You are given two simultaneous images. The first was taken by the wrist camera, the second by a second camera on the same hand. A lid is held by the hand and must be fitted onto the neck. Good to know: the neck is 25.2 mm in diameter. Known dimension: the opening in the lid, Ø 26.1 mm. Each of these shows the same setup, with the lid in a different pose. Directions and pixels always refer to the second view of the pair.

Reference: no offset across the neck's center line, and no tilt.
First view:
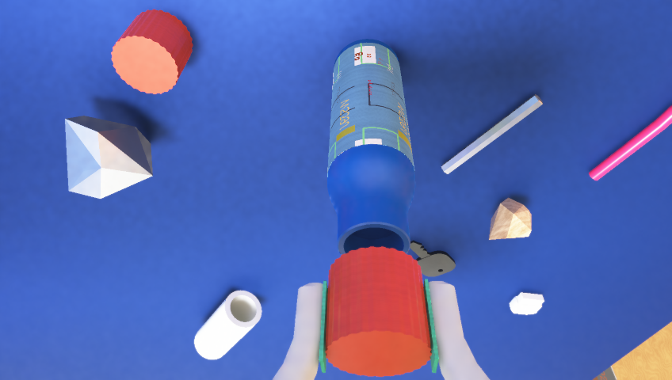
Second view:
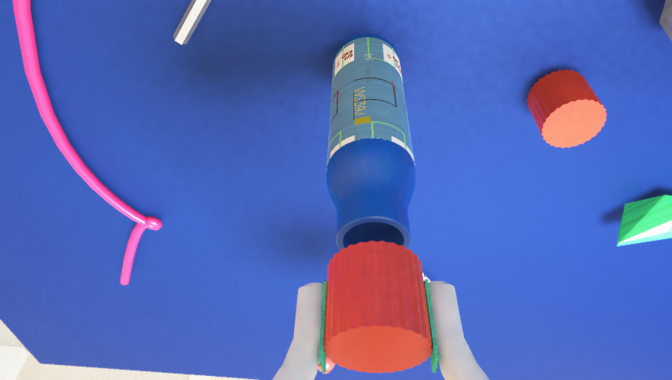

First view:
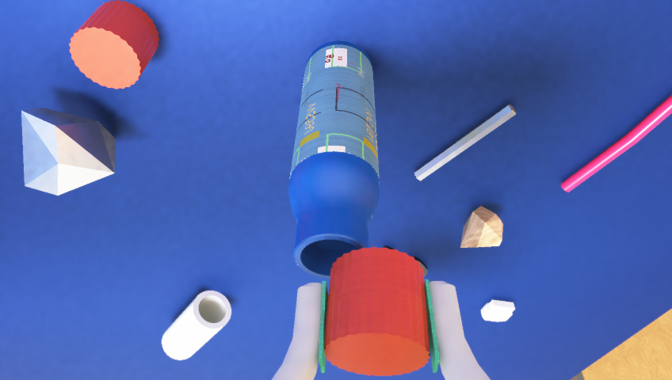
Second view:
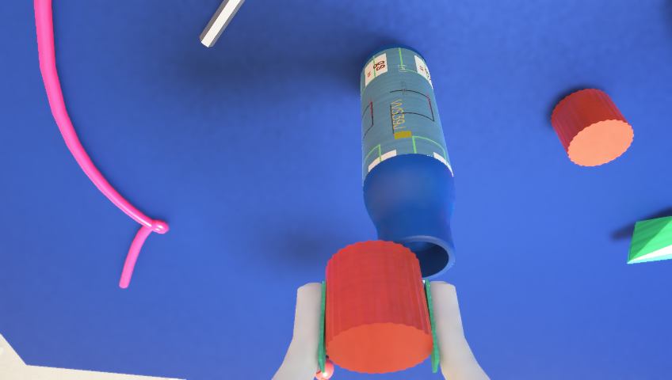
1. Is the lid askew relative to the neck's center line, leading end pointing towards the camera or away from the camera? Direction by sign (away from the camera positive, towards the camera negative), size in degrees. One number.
1
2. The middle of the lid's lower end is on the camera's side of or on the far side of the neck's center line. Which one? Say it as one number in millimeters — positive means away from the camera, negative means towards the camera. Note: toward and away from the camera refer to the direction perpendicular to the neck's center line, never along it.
-3
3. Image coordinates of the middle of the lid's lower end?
[372, 269]
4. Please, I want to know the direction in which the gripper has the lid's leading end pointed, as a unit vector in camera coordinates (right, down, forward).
[-0.01, -0.70, 0.72]

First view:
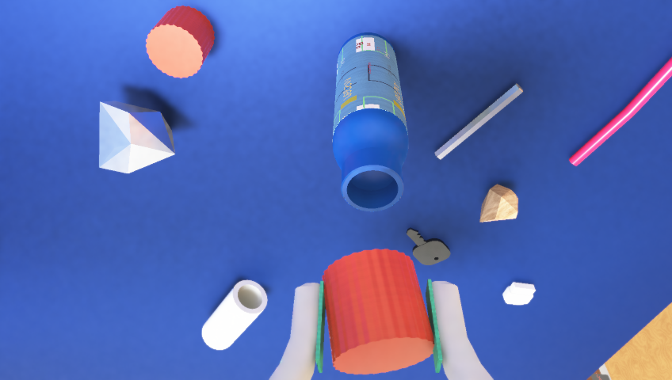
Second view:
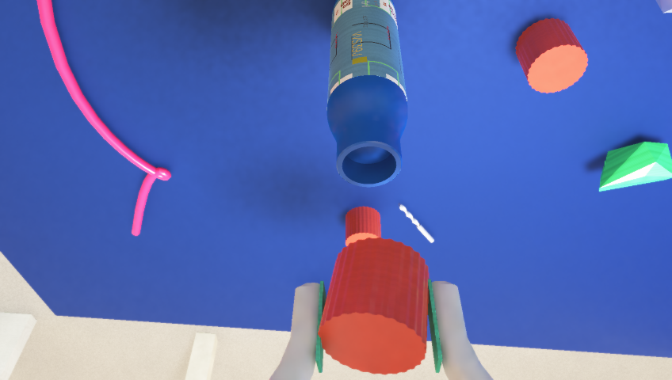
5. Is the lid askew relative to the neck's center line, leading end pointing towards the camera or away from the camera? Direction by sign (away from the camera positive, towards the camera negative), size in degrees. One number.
10
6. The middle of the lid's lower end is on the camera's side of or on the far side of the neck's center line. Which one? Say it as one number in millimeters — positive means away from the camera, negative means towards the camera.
3
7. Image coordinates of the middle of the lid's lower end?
[381, 270]
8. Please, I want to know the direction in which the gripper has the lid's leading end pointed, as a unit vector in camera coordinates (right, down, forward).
[0.19, -0.63, 0.75]

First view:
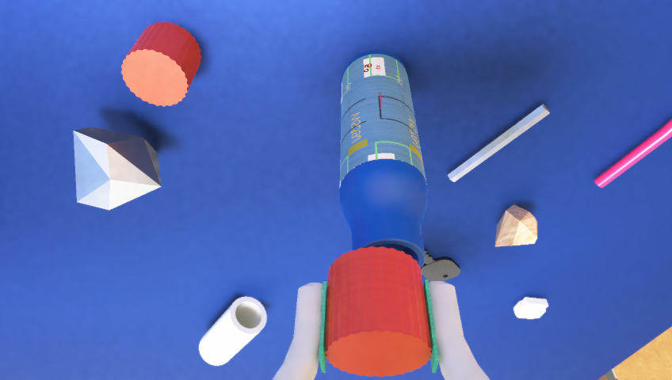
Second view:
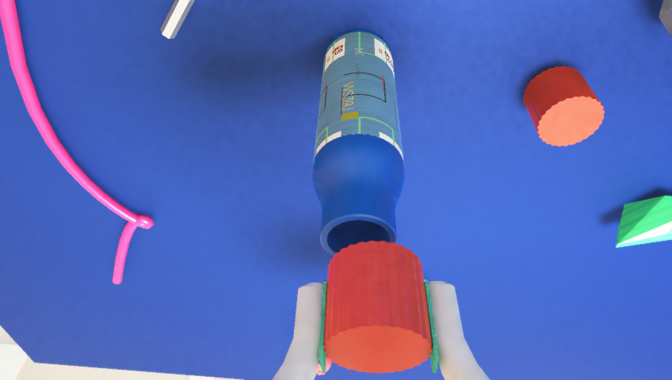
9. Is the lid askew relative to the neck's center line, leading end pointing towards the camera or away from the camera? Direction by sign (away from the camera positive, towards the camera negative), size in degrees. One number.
0
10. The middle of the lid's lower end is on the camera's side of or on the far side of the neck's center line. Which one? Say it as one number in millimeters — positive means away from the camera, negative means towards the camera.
5
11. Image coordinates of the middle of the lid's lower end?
[374, 269]
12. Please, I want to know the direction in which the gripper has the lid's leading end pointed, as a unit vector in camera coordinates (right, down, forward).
[0.04, -0.72, 0.70]

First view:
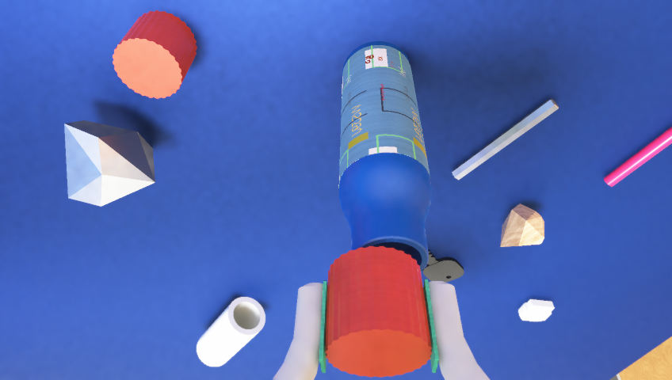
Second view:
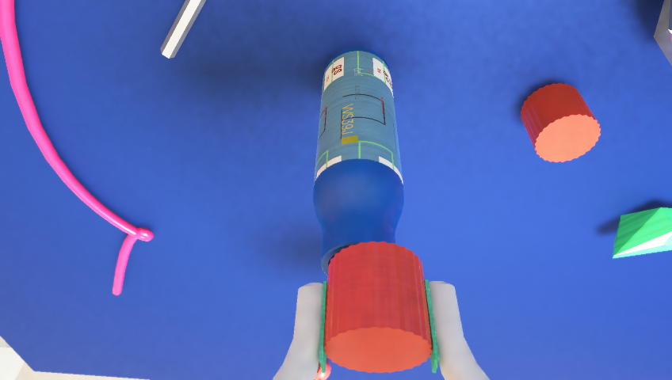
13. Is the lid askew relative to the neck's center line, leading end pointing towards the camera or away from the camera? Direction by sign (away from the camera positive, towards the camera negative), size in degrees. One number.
-1
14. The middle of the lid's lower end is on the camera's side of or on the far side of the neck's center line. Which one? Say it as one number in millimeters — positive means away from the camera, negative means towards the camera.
-3
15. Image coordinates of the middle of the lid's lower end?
[375, 269]
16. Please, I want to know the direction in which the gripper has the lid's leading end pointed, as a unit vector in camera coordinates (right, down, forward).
[0.04, -0.73, 0.68]
